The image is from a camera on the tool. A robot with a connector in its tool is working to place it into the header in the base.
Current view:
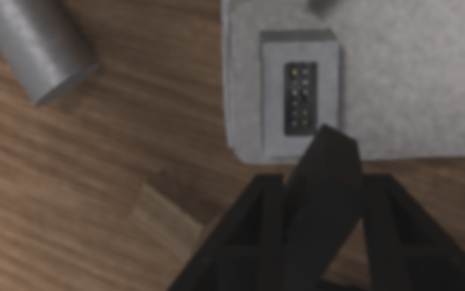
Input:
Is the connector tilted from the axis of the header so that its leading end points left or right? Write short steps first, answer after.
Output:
Leading end at (315, 171)
20 mm back along its center line: (318, 222)
If it were straight, that would be at (332, 222)
The difference has a component of 13.0 px left
At about 6.26 px/mm, that's 13.0 / 6.26 = 2.1 mm
Its rear end leans asin(2.1 / 20) = 6° that way, so its leading end points right
Answer: right
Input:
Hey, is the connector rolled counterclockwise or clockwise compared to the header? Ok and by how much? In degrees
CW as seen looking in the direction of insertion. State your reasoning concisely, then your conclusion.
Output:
Across its leading end, its midline runs from (297, 162) to (333, 181)
Matched to the header, that would run from (295, 171) to (336, 171)
So it's rolled about 30° clockwise
Answer: 30° clockwise
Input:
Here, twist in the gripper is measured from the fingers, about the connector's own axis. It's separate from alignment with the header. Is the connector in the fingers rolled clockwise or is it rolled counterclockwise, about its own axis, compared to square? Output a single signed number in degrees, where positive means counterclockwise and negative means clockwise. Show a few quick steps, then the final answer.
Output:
Across its leading end, its midline runs from (297, 162) to (333, 181)
Square in the fingers, that would run from (295, 171) to (336, 171)
So it's rolled about 30° clockwise
Answer: -30
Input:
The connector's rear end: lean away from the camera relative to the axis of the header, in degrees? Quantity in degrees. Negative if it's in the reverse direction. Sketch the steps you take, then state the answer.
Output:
Leading end at (315, 171)
20 mm back along its center line: (318, 222)
If it were straight, that would be at (332, 222)
The difference has a component of 4.7 px towards the camera
At about 5.48 px/mm, that's 4.7 / 5.48 = 0.9 mm
Its rear end leans asin(0.9 / 20) = 3° that way, so its leading end points away from the camera
Answer: -3
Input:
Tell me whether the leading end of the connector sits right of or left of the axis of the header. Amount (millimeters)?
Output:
2.0 mm left
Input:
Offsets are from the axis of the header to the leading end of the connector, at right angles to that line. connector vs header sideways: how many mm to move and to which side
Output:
2.0 mm, right
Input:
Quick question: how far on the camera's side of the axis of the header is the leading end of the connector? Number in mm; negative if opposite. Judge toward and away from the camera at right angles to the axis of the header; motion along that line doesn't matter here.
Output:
2.6
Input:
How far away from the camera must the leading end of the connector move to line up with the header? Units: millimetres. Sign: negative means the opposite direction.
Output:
2.6
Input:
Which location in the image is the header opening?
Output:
(300, 99)
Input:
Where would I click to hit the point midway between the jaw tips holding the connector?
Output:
(323, 197)
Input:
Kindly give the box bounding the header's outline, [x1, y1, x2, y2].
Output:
[284, 61, 318, 137]
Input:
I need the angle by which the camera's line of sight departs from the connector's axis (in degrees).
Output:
24
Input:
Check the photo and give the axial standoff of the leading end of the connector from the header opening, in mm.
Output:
44.5
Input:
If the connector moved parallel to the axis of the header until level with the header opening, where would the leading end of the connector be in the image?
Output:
(289, 92)
